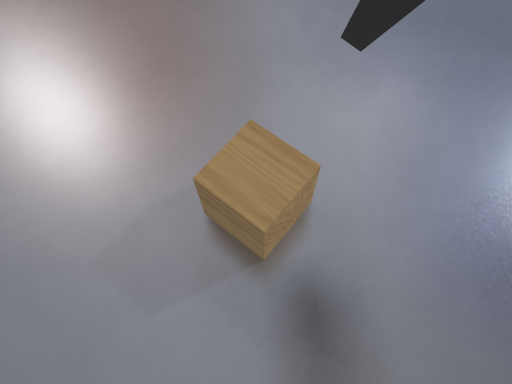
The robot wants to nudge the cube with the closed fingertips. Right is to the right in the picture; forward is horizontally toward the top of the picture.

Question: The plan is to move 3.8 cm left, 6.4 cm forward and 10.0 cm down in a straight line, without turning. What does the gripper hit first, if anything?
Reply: Nothing
